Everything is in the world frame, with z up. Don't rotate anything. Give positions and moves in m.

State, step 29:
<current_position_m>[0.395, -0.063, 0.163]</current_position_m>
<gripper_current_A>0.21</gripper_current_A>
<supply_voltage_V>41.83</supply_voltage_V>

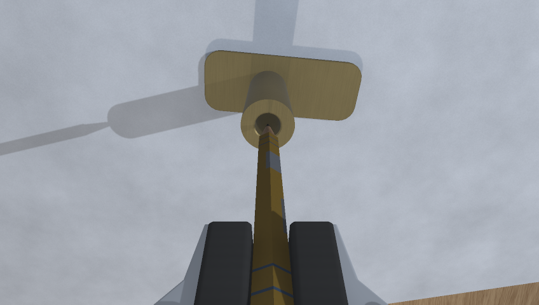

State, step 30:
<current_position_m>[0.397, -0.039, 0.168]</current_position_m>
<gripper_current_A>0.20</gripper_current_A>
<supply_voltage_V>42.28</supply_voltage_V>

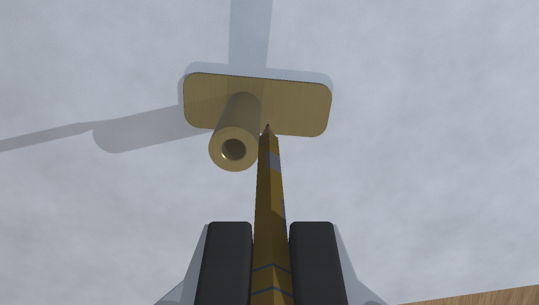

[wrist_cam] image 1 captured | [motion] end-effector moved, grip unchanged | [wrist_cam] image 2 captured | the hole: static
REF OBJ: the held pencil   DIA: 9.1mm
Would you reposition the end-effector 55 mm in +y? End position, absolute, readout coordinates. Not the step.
[0.397, 0.016, 0.168]
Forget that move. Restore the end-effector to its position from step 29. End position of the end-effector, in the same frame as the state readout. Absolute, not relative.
[0.395, -0.063, 0.163]
